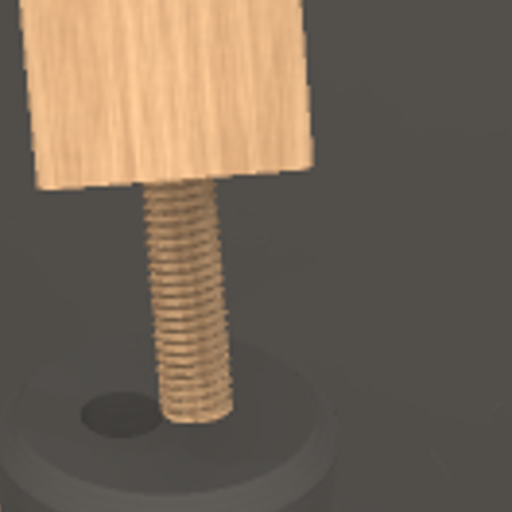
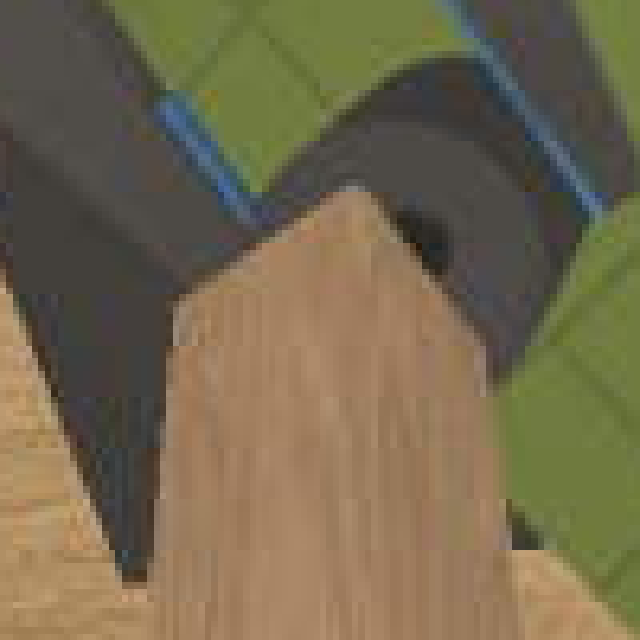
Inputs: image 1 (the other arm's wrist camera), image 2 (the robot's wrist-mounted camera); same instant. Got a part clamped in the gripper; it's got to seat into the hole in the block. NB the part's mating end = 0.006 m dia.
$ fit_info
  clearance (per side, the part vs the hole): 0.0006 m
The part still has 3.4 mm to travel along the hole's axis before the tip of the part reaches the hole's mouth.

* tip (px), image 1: (197, 411)
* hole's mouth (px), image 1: (122, 414)
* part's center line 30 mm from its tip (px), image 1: (166, 45)
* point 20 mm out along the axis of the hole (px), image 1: (119, 202)
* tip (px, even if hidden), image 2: (328, 248)
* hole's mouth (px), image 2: (415, 247)
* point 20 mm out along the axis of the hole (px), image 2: (378, 293)
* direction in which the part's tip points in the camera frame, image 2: [-0.01, -0.36, 0.93]
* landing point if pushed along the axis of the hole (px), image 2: (335, 241)
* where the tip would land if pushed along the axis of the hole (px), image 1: (196, 445)
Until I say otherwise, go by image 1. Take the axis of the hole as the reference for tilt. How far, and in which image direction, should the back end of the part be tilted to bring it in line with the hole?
5° to the right
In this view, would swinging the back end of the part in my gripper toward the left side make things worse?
Yes
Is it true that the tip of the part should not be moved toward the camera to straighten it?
Yes
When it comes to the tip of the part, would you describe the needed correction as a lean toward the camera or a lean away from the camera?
Away
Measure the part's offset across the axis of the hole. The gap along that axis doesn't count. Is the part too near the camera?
Yes
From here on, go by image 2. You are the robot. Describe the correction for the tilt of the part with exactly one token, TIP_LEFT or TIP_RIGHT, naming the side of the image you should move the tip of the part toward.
TIP_RIGHT
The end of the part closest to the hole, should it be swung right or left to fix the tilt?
It should be swung right.
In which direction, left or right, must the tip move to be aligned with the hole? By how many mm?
right, 8 mm
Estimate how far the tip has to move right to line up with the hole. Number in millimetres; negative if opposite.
8
